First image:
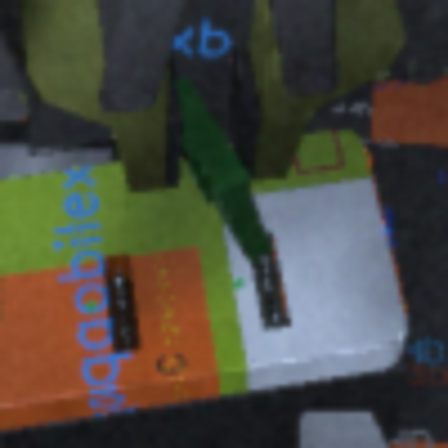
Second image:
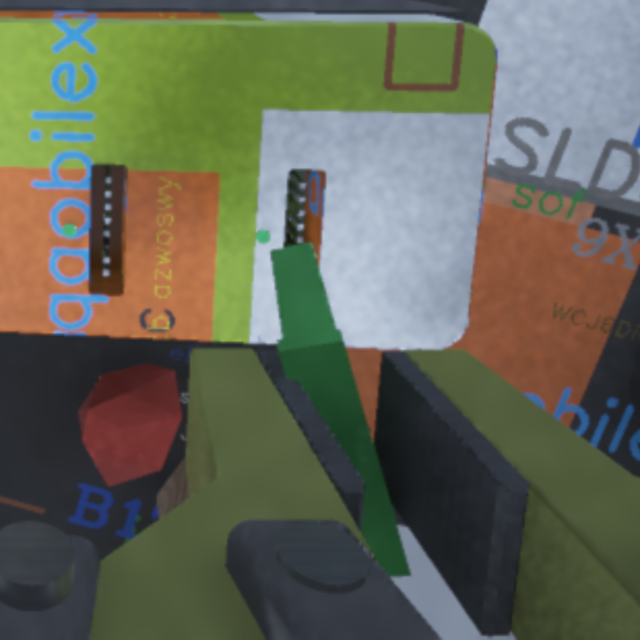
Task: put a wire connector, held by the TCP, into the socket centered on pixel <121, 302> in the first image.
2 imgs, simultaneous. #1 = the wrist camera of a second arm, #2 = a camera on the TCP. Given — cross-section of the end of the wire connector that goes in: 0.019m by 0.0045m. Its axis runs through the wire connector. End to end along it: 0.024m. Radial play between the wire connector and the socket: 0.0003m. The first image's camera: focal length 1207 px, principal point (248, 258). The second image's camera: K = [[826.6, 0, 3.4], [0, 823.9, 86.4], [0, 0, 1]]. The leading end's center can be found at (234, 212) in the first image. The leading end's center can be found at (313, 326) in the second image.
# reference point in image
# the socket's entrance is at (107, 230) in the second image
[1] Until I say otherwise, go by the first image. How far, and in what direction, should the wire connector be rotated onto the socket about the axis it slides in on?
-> 18 degrees clockwise
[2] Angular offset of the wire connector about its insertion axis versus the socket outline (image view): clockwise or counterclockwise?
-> counterclockwise
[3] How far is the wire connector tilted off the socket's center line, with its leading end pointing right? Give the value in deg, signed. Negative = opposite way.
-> 9
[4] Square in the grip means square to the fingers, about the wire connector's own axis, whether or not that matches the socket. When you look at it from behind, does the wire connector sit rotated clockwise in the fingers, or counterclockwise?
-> counterclockwise
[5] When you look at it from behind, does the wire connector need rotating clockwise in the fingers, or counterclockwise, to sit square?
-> clockwise
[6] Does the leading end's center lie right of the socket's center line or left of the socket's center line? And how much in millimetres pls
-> 21.3 mm right
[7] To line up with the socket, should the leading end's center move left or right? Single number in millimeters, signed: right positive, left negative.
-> -21.3
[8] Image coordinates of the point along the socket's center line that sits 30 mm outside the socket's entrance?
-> (99, 220)
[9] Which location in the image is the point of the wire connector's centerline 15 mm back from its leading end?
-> (215, 166)
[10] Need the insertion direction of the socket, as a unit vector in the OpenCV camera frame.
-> [0.02, 0.46, 0.89]
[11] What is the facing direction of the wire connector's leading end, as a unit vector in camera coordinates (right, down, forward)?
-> [0.18, 0.43, 0.88]
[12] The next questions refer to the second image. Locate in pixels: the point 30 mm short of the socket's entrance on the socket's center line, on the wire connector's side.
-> (114, 330)
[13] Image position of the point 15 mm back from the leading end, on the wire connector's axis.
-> (330, 401)
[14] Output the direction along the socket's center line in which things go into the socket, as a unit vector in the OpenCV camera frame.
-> [0.10, -0.18, 0.98]
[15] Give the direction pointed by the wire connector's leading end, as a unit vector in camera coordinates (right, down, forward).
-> [0.25, -0.17, 0.95]
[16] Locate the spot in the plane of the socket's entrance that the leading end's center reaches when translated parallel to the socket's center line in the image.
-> (262, 238)
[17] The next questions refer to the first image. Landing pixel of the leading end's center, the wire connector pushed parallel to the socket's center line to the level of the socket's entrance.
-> (238, 285)
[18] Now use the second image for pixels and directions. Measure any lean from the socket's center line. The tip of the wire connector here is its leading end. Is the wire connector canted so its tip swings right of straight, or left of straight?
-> Right
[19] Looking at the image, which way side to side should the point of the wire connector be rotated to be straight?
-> Left
